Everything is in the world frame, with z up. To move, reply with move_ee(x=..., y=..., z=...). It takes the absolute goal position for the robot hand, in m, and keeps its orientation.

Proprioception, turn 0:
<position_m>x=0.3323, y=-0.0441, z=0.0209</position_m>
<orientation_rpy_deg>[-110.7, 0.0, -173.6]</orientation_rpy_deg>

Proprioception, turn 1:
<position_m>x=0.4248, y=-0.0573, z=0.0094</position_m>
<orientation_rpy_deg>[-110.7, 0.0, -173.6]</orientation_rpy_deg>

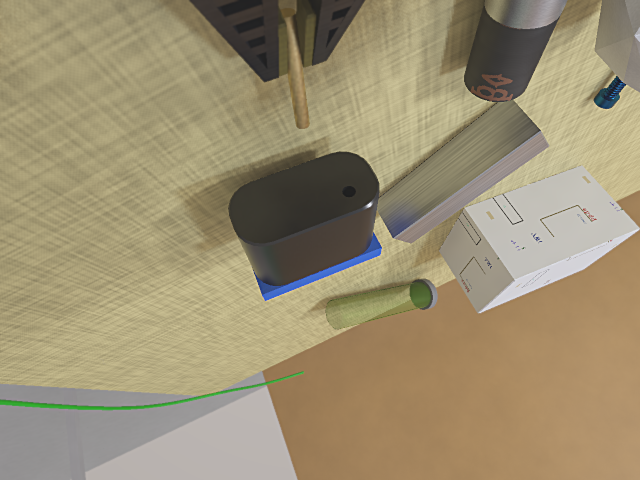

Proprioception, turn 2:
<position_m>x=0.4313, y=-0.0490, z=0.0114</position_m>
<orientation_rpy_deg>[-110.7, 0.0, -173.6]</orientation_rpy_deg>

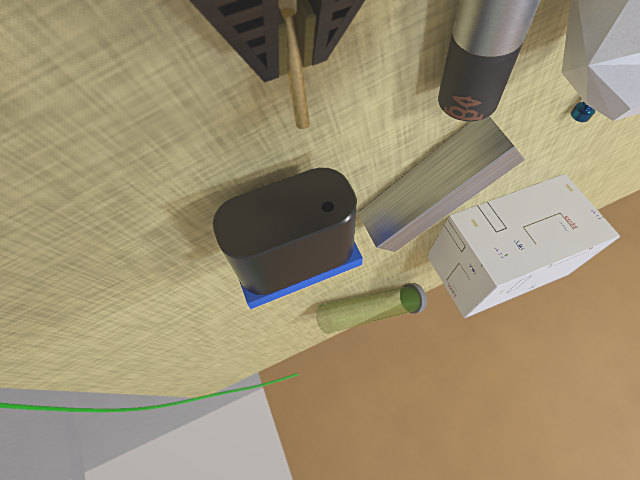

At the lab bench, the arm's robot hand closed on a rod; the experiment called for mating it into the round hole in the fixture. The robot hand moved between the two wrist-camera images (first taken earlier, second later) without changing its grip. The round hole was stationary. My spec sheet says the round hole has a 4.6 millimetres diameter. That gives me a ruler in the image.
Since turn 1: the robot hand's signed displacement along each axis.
x=0.0065, y=0.0083, z=0.0020
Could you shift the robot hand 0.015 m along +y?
move_ee(x=0.4313, y=-0.0340, z=0.0114)
